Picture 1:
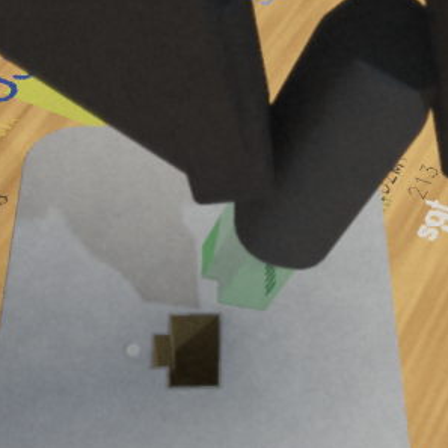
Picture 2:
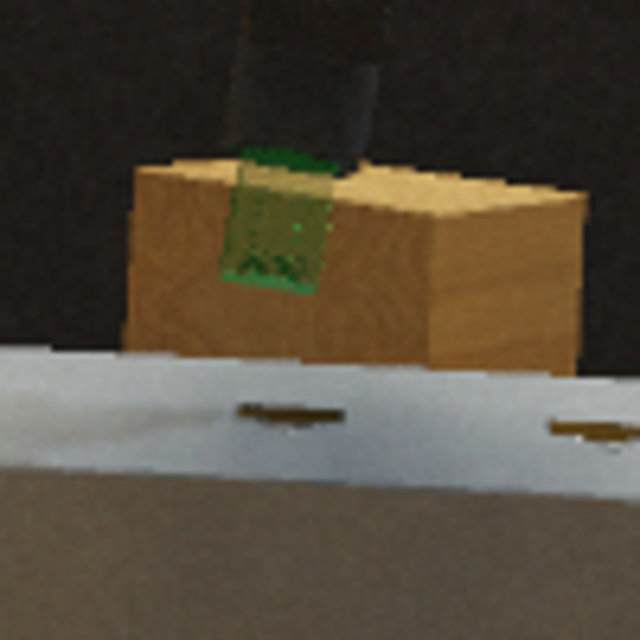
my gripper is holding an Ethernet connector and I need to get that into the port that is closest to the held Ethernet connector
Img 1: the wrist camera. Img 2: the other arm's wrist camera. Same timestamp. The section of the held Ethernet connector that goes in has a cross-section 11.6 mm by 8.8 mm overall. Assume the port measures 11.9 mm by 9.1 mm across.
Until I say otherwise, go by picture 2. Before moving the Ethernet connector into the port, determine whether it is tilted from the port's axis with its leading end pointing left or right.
left
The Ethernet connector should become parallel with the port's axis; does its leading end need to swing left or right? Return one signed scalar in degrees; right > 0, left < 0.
+7
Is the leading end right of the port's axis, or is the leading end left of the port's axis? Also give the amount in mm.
left, 3.3 mm
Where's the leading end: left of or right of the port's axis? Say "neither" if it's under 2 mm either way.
left
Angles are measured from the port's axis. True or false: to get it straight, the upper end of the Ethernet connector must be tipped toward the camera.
True
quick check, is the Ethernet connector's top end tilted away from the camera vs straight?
yes
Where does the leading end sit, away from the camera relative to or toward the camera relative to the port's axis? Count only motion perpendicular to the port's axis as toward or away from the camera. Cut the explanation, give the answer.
away
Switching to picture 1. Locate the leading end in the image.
x=241, y=269
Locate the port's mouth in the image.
x=194, y=350
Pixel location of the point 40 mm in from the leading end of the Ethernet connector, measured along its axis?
x=362, y=87
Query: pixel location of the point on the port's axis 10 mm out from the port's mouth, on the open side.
x=190, y=307
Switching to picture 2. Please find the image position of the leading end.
x=268, y=283
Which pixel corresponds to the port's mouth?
x=289, y=414
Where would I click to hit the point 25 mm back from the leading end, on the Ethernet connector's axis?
x=305, y=81
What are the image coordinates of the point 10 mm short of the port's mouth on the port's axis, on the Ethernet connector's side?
x=294, y=326
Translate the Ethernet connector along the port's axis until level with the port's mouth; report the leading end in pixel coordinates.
x=261, y=399
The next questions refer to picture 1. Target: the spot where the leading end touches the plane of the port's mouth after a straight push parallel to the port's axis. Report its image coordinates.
x=243, y=327
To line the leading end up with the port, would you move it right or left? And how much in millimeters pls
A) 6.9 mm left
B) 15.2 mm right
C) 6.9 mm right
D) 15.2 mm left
A
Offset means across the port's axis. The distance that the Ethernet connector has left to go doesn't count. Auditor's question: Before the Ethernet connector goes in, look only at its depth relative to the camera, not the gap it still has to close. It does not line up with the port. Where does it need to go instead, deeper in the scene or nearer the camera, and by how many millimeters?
Nearer the camera, 3.2 mm
